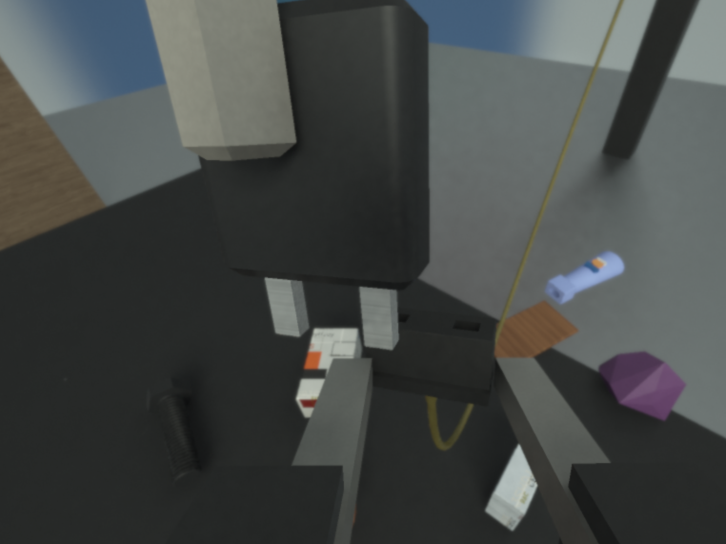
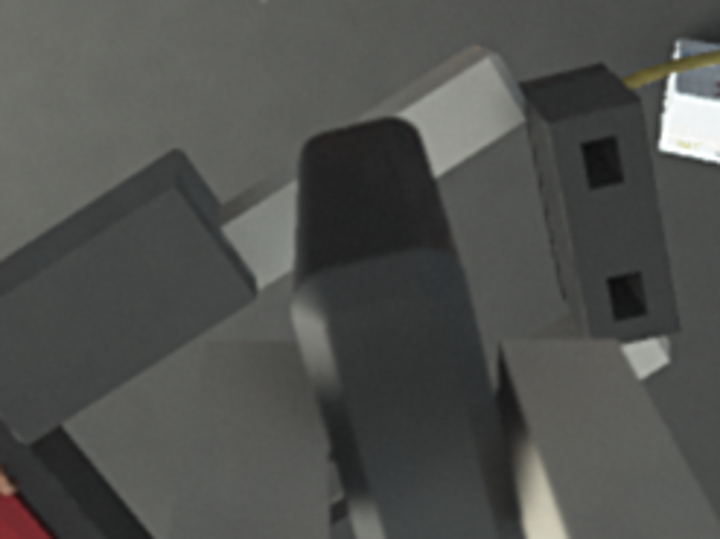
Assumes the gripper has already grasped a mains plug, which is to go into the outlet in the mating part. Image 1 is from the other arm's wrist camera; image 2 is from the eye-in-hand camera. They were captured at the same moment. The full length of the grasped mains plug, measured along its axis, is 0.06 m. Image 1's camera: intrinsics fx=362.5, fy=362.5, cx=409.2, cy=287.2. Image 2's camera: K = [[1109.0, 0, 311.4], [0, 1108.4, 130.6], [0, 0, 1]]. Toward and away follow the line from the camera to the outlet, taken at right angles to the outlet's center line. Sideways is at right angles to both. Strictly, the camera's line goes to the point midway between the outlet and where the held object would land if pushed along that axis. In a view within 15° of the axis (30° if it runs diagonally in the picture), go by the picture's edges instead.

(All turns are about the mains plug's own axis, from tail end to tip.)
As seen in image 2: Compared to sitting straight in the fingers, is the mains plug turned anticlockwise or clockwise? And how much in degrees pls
anticlockwise, 14°
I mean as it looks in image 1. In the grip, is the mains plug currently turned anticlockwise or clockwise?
anticlockwise
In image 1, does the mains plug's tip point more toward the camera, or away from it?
away
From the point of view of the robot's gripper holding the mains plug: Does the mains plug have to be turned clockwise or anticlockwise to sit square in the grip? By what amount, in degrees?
clockwise, 14°
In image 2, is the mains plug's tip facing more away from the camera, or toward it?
away
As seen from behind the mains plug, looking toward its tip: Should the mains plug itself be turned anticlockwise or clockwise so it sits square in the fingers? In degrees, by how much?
clockwise, 14°
